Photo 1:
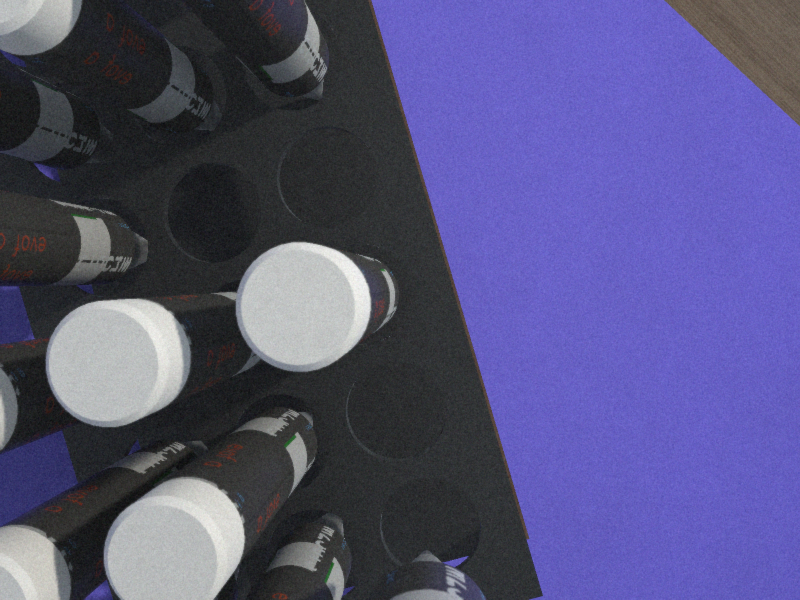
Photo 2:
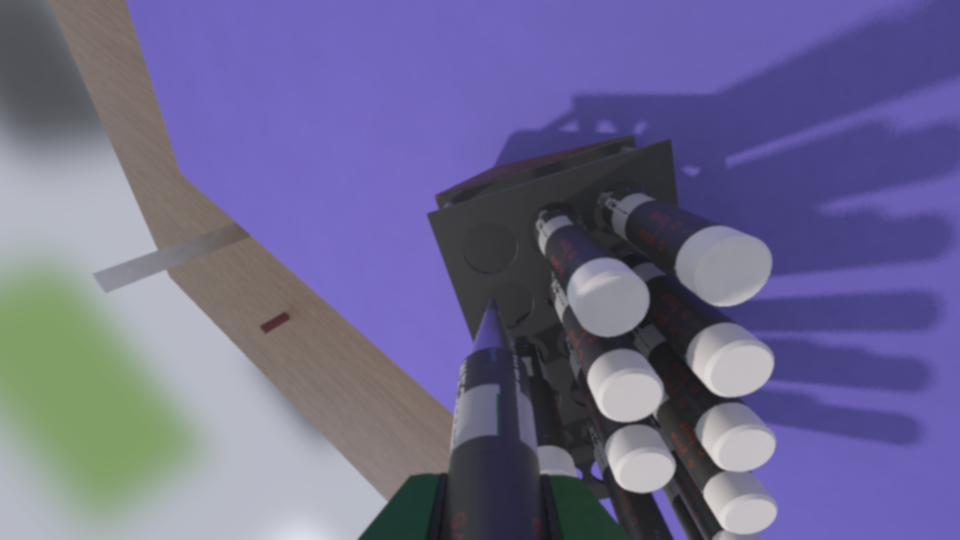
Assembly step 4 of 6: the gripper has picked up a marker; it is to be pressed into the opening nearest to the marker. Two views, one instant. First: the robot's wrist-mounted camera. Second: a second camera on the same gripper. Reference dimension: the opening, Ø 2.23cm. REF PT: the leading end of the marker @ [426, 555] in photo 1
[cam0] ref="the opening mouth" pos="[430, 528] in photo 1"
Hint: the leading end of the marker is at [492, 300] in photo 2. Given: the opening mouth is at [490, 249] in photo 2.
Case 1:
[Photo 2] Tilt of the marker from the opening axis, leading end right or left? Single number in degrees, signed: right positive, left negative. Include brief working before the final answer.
Leading end at [492, 300]
50 mm back along its center line: [493, 429]
If it were straight, that would be at [502, 408]
The difference has a component of 10.5 px left
At about 4.92 px/mm, that's 10.5 / 4.92 = 2.1 mm
Its back end leans asin(2.1 / 50) = 2° that way, so its leading end points right
Final answer: 2
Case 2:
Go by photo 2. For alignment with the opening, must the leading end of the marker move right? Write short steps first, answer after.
Leading end at [492, 300], opening at [490, 249]
Gap along the axis ≈ 33.2 mm
Pushed straight in, it lands at [489, 264]
Its miss has a component of 2.1 px left
Scale that way ≈ 2.45 px/mm
Offset = 2.1 / 2.45 = 0.9 mm
Final answer: yes
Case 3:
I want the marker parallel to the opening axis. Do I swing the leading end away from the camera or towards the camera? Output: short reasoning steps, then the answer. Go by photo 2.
If it were straight, the marker would be seen about 26° from end-on
It's seen about 32° from end-on
Its back end leans 32 - 26 = 6° away from the camera, so its leading end points towards the camera
Final answer: away
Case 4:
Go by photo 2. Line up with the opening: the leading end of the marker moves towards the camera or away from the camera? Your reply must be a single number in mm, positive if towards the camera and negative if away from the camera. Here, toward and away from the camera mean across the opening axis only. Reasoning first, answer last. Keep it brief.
Photo 2: leading end at [492, 300], opening at [490, 249]
Photo 1: leading end at [426, 555], opening at [430, 528]
Let g be the gap along the axis, d the offset away from photo 2's camera, and s the offset to the right in photo 2
s ≈ -0.8 mm
In photo 2 it looks 16.6 mm out along the axis: 0.31 g + 0.95 d + 0.01 s = 16.6
In photo 1 it looks 4.6 mm out along the axis: 0.33 g - 0.93 d + 0.15 s = 4.6
Solving: g = 33.1 mm, d = 6.7 mm
Final answer: 6.7
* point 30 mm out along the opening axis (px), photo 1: [425, 585]
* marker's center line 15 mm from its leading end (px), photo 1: [426, 581]
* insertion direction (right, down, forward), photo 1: [0.07, -0.03, 1.00]
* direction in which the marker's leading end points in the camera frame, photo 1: [0.03, 0.08, 1.00]
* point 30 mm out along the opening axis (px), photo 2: [493, 277]
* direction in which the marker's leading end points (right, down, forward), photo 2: [0.03, -0.46, 0.89]
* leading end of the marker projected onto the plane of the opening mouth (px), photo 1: [431, 497]
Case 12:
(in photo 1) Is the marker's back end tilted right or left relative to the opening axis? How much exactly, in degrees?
right, 1°
